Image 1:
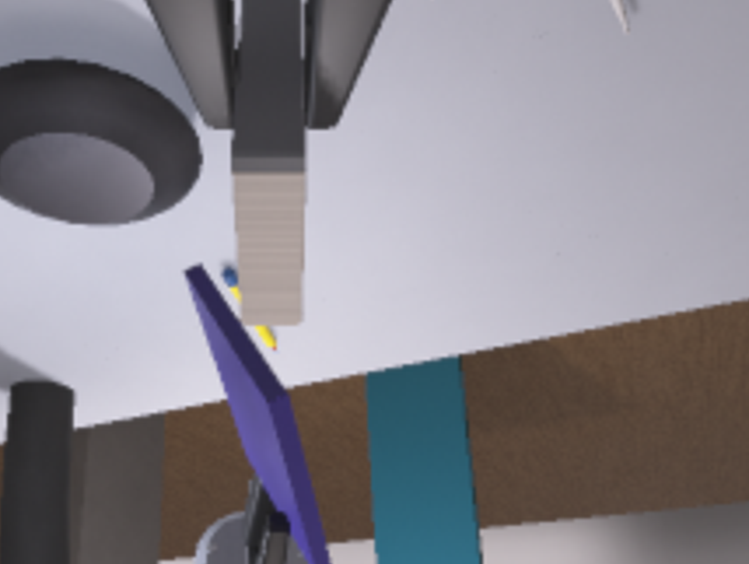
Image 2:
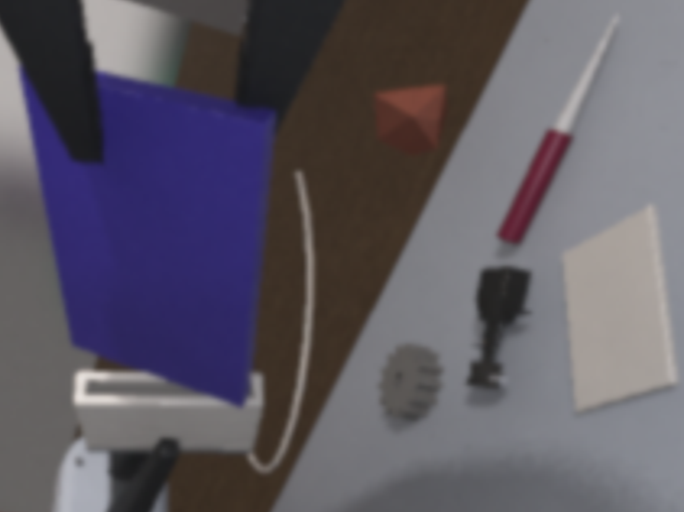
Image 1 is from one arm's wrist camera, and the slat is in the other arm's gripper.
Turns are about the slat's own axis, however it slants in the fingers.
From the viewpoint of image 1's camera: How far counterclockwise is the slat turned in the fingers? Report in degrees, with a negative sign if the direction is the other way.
26
